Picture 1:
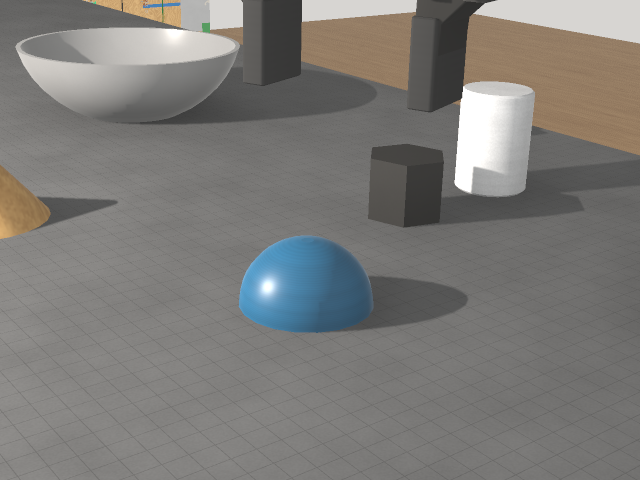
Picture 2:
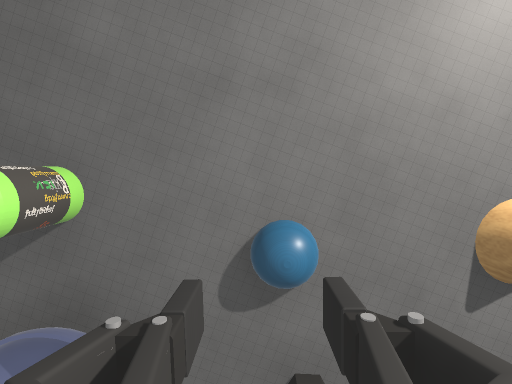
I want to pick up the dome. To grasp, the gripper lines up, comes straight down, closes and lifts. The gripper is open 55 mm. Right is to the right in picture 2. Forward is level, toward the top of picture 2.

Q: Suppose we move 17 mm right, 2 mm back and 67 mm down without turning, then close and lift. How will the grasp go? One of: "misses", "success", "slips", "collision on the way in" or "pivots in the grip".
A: slips

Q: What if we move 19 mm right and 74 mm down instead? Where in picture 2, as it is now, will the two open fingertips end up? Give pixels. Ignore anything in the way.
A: (250, 256) and (326, 254)

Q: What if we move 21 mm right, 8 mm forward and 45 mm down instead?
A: (251, 258) and (340, 257)
